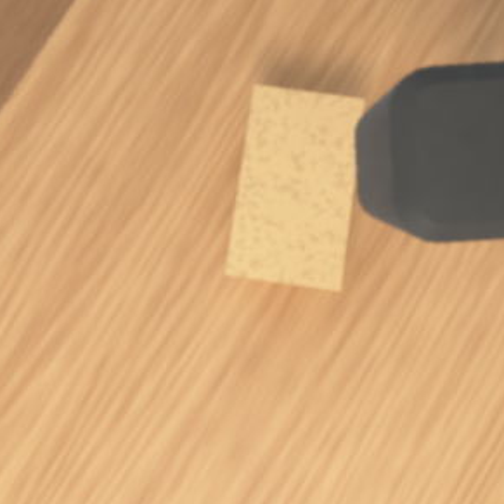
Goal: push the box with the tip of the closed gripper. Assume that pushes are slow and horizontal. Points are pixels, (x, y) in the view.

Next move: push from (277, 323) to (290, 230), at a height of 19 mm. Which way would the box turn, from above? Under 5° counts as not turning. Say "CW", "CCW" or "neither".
neither

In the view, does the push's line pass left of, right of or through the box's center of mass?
Through it

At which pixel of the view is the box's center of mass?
(296, 189)

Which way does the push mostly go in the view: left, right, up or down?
up
